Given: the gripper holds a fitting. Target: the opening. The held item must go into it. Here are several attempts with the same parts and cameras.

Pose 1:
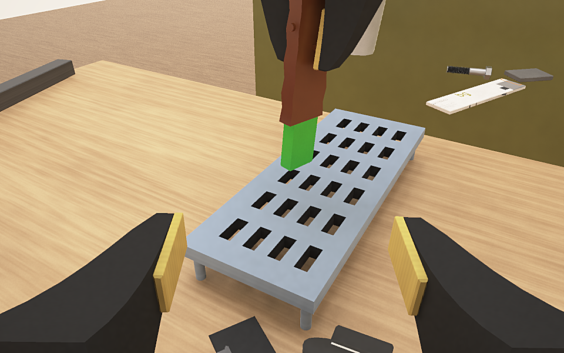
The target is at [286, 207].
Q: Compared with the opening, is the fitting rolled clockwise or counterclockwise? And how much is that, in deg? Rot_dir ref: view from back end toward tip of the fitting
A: 15° clockwise
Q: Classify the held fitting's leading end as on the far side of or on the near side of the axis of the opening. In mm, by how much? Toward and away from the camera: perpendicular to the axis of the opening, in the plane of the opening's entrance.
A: 1 mm to the near side
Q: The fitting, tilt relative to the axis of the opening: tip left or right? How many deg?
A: 4° left
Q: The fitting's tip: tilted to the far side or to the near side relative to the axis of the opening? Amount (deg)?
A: 1° to the near side
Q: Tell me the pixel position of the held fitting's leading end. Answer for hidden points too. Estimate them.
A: [296, 163]
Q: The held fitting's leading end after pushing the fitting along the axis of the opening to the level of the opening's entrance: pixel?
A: [295, 208]
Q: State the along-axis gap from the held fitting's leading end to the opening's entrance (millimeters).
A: 27

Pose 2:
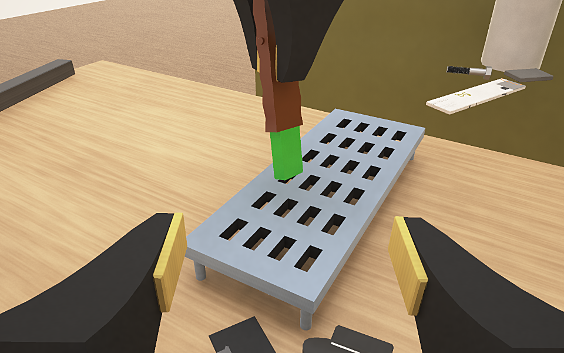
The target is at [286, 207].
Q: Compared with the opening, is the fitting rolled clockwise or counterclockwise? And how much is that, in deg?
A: 7° clockwise
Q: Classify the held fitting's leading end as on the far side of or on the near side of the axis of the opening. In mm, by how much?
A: 2 mm to the far side
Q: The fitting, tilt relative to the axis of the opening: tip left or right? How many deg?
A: 6° right
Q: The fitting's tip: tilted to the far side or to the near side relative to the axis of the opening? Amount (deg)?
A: 17° to the near side
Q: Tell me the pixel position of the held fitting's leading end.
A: [289, 175]
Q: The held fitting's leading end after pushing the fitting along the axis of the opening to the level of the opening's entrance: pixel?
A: [288, 205]
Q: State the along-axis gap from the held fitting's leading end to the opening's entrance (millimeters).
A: 18

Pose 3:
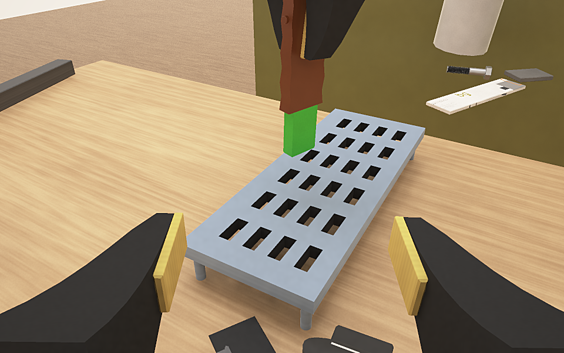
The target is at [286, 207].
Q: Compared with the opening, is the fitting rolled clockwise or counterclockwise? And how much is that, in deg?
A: 19° clockwise
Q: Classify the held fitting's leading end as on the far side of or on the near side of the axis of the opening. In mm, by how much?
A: 11 mm to the far side
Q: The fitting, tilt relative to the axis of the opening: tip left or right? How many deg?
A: 1° left
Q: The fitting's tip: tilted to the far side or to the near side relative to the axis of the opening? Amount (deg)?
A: 1° to the far side
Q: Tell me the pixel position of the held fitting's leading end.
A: [299, 150]
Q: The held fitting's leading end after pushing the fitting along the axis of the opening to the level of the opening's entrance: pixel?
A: [297, 195]
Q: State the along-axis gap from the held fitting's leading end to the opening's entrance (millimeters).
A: 28

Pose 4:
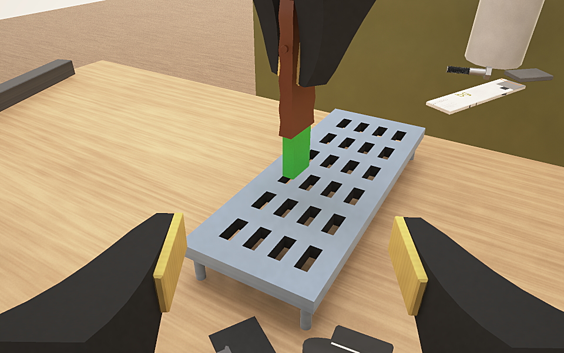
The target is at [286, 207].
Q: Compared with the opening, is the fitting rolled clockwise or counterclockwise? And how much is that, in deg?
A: 3° clockwise
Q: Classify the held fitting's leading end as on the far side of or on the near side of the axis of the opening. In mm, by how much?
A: 8 mm to the far side
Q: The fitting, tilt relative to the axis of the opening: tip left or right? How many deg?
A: 0°
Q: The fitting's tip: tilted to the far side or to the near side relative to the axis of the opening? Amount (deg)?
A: 0°
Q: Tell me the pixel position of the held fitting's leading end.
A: [296, 171]
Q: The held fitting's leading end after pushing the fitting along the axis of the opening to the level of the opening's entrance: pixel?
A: [295, 199]
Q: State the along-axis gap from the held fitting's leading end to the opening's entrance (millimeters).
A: 17

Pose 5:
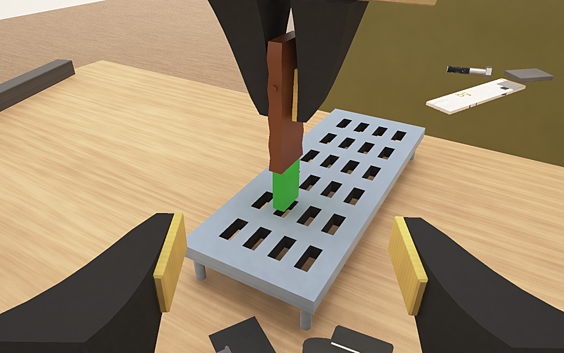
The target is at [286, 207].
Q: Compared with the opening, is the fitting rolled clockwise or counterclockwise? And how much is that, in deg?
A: 0°
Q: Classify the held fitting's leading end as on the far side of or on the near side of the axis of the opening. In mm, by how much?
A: 0 mm
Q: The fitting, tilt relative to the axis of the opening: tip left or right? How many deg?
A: 0°
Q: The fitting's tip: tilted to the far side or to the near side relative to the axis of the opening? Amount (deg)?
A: 0°
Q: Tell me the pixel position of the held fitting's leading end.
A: [286, 202]
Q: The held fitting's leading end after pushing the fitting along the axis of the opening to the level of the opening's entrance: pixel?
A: [286, 207]
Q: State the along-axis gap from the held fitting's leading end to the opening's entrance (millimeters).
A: 3

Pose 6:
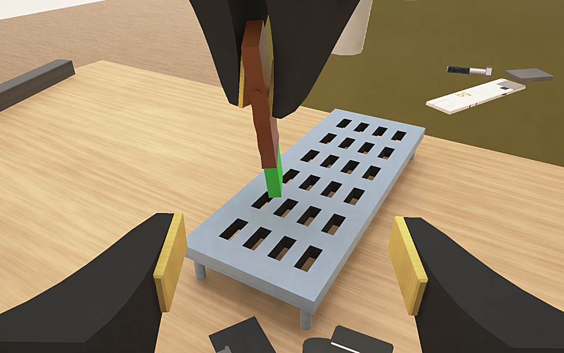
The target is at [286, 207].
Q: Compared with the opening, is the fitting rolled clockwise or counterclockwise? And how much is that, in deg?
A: 27° counterclockwise
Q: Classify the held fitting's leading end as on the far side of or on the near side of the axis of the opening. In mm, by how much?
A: 3 mm to the far side
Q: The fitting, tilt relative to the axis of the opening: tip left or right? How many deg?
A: 5° right
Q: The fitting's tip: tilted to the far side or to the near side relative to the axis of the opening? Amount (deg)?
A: 14° to the far side
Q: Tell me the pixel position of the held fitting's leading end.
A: [276, 186]
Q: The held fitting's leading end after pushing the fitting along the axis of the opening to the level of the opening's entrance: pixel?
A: [276, 204]
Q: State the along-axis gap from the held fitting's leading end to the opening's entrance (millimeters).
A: 11

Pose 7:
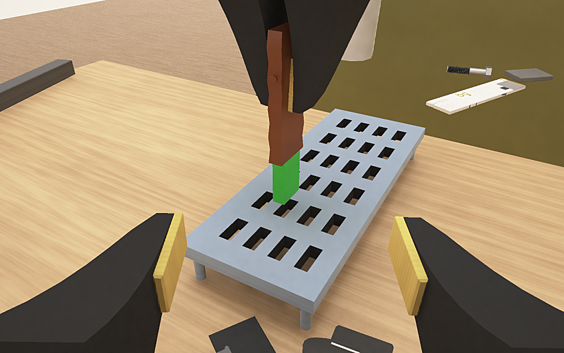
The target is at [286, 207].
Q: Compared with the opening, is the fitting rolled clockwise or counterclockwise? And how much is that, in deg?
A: 0°
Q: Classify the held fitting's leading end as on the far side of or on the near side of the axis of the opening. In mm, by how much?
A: 0 mm
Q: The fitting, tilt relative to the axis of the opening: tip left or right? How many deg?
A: 0°
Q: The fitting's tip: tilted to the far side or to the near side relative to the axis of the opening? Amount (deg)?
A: 0°
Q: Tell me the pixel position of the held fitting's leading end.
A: [286, 195]
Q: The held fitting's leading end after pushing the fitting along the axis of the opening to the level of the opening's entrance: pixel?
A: [286, 207]
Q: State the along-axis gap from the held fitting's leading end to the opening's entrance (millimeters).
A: 8

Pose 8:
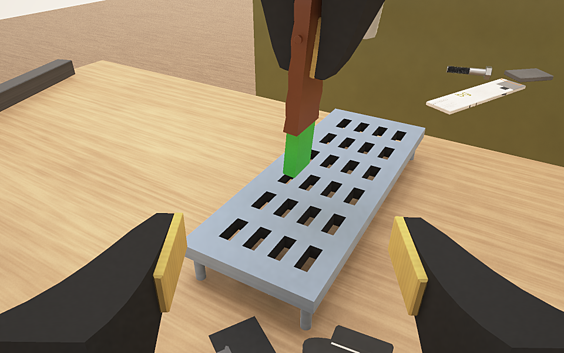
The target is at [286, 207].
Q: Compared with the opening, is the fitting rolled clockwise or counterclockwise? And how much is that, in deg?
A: 0°
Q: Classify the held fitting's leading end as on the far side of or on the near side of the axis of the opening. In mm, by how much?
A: 2 mm to the near side
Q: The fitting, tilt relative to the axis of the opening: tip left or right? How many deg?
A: 4° left
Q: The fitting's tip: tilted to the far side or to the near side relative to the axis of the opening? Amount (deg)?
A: 3° to the far side
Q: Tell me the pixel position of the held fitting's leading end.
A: [296, 168]
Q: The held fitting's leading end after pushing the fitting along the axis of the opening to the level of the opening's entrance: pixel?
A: [295, 210]
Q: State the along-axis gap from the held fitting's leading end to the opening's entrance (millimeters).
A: 25
